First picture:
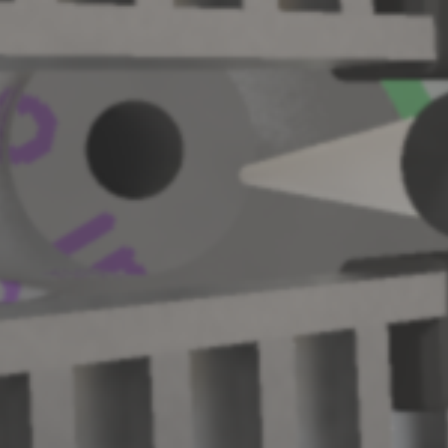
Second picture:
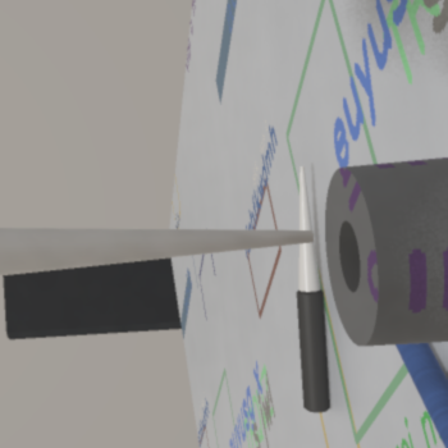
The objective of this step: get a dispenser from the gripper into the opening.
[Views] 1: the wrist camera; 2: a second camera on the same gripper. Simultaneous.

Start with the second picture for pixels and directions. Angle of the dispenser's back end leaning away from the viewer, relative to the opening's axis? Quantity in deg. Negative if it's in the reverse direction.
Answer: -1
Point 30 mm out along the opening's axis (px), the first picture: [256, 122]
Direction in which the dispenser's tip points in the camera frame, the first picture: [-0.41, 0.05, 0.91]
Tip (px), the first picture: [248, 174]

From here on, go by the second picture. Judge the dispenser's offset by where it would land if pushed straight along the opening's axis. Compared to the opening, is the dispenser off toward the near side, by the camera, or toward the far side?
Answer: Toward the far side, 8.2 mm.

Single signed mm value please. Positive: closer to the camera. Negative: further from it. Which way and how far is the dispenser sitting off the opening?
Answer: -8.2
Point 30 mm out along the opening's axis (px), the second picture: [58, 278]
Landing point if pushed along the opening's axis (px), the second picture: [327, 235]
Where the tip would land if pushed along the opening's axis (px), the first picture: [242, 175]
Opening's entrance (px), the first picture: [135, 149]
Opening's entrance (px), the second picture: [349, 256]

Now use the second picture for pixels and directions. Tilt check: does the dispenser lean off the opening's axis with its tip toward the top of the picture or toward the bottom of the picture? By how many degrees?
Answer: 2° down

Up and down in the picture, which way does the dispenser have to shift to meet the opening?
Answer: Down

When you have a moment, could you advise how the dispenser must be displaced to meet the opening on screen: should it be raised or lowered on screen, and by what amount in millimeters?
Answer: Lowered, 2.5 mm
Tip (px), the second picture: [312, 236]
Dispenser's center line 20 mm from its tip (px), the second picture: [129, 245]
